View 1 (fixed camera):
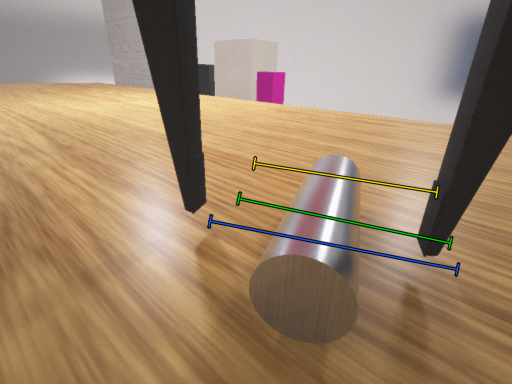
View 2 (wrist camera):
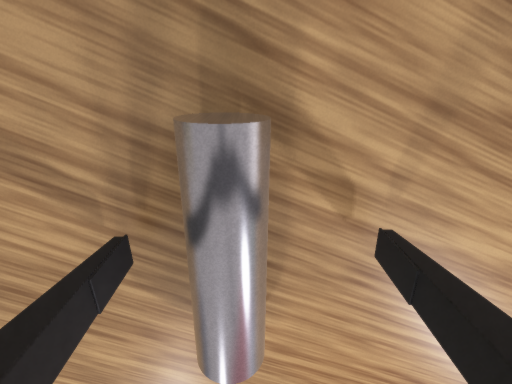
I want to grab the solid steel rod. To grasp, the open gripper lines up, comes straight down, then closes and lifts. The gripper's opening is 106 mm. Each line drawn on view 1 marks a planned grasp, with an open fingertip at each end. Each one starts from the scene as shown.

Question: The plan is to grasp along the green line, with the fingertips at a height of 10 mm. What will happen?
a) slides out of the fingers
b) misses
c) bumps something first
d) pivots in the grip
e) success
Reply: e

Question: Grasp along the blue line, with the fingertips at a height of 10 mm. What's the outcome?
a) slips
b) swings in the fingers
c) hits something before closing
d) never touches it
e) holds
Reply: e
